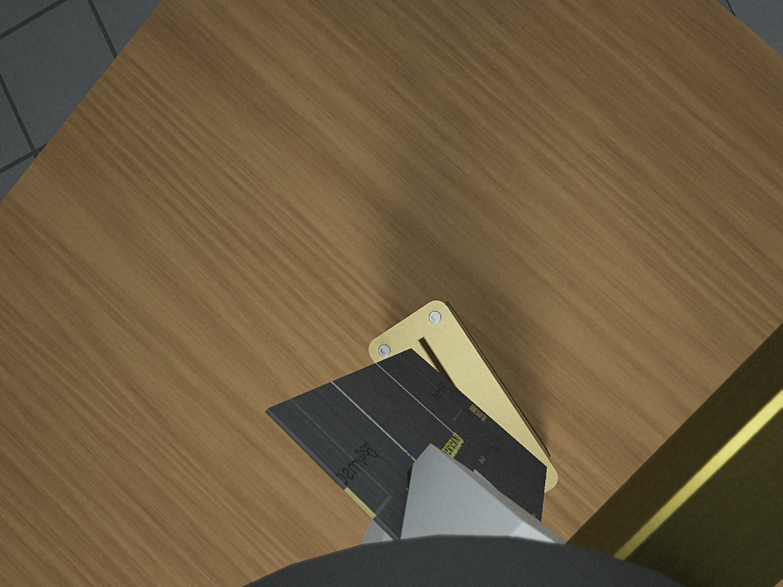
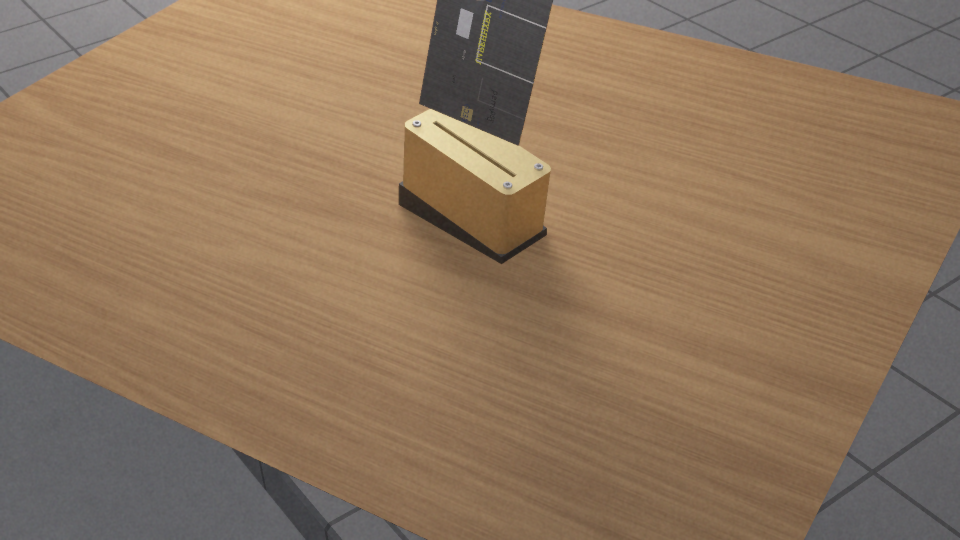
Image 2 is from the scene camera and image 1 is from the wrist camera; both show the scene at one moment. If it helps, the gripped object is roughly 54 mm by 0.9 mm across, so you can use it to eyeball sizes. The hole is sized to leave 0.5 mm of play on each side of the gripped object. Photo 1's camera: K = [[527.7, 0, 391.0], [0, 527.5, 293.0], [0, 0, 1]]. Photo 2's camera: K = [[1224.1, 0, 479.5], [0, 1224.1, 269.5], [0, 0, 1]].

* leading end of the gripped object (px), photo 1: (475, 406)
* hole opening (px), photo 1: (464, 406)
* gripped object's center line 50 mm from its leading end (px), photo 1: (438, 456)
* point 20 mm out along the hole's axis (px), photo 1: (461, 414)
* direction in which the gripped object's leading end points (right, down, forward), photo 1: [0.32, -0.02, 0.95]
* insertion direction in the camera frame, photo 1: [0.18, 0.08, 0.98]
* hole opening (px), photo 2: (473, 148)
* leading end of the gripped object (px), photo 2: (468, 124)
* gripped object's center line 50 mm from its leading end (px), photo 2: (487, 28)
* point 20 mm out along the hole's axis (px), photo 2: (476, 114)
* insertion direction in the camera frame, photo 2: [-0.07, 0.73, 0.68]
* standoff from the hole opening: 16 mm
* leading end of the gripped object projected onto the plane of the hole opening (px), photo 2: (466, 152)
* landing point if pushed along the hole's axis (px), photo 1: (476, 399)
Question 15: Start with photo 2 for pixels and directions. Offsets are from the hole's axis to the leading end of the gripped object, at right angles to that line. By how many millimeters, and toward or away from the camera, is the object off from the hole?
3 mm toward the camera.
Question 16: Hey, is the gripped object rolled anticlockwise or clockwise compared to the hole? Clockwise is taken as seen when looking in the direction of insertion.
anticlockwise
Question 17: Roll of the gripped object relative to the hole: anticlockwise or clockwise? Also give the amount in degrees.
anticlockwise, 17 degrees
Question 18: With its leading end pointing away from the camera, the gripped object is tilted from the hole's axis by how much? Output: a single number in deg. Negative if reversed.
-7
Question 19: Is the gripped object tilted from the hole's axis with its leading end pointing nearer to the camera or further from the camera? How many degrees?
nearer, 7 degrees
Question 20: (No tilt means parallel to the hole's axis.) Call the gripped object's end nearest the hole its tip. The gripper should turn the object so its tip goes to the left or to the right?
So the tip goes to the right.
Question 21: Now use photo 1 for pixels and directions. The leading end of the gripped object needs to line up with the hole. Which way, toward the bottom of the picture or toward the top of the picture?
down
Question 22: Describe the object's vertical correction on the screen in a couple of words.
Move it down
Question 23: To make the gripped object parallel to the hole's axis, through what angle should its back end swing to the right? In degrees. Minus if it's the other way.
8
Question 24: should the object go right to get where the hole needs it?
no
